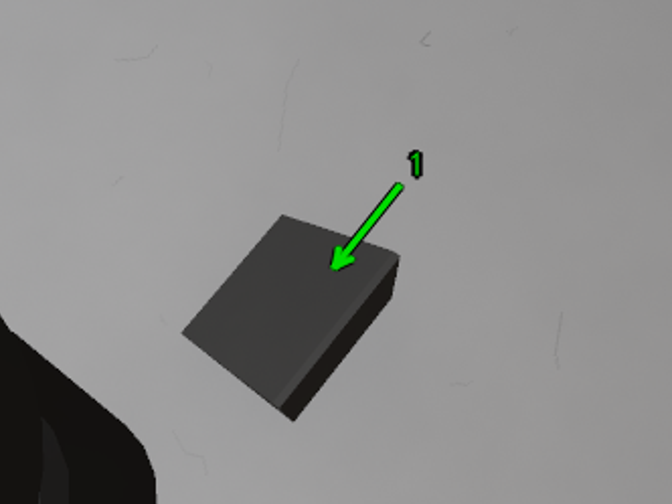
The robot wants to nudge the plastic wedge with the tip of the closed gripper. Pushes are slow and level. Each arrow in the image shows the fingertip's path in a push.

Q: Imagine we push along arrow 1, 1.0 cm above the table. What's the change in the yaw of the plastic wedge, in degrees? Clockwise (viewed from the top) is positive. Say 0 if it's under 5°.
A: 0
